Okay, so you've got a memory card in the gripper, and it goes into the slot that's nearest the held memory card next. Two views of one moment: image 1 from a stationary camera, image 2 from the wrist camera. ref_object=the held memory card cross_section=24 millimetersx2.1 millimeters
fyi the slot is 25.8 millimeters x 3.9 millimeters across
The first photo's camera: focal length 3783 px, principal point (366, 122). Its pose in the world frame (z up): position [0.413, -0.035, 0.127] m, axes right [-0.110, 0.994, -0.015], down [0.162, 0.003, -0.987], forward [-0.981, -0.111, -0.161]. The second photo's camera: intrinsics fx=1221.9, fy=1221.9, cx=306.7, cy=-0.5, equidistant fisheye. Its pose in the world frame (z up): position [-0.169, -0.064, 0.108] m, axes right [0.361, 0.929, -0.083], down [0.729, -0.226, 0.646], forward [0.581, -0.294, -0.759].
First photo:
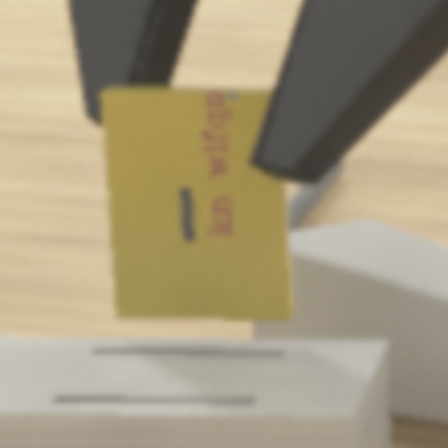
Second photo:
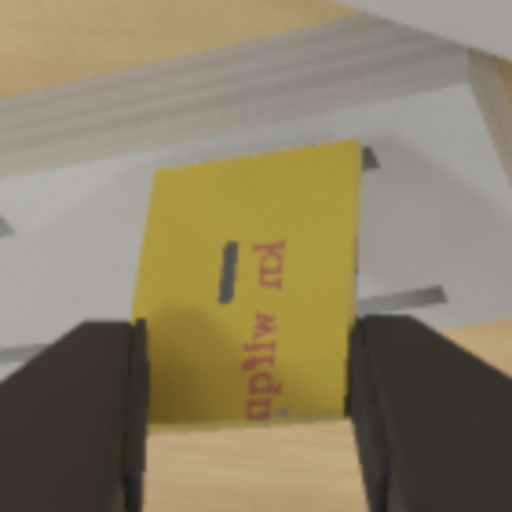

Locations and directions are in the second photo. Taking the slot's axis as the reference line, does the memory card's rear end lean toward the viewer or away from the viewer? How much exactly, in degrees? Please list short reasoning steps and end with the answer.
Leading end at (256, 158)
30 mm back along its center line: (229, 407)
If it were straight, that would be at (220, 391)
The difference has a component of 16.7 px away from the viewer
At about 5.18 px/mm, that's 16.7 / 5.18 = 3.2 mm
Its rear end leans asin(3.2 / 30) = 6° that way, so its leading end points toward the viewer
=> away, 6°
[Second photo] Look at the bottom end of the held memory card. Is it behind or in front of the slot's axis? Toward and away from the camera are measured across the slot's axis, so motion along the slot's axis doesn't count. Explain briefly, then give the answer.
The second photo: leading end at (256, 158), slot at (270, 177)
The first photo: leading end at (204, 318), slot at (187, 352)
Let g be the gap along the axis, d the offset away from the second photo's camera, and s the offset to the right in the second photo
s ≈ -1.9 mm
In the second photo it looks -1.8 mm out along the axis: 0.76 g + 0.65 d + 0.01 s = -1.8
In the first photo it looks 4.4 mm out along the axis: 0.98 g - 0.17 d - 0.13 s = 4.4
Solving: g = 3.1 mm, d = -6.4 mm
=> in front
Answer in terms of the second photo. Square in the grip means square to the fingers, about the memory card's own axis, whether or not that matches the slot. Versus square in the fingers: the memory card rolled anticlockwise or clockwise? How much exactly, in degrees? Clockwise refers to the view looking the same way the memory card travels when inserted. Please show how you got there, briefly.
Across its leading end, its midline runs from (158, 173) to (359, 142)
Square in the fingers, that would run from (148, 149) to (364, 167)
So it's rolled about 22° anticlockwise
=> anticlockwise, 22°
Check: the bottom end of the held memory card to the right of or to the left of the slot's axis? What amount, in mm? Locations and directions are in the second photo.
left, 1.9 mm
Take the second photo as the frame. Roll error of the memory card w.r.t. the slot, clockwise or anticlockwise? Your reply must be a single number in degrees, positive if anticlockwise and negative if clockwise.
-2
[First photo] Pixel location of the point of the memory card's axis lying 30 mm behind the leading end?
(191, 104)
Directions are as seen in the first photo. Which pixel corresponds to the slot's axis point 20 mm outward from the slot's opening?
(184, 204)
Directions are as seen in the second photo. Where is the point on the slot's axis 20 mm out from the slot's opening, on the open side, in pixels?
(251, 319)
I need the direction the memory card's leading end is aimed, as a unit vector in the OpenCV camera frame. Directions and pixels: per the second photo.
[0.06, -0.73, 0.68]
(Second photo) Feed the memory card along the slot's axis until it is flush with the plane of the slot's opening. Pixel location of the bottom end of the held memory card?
(259, 138)
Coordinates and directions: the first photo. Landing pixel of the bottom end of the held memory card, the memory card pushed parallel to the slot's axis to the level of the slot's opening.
(205, 341)
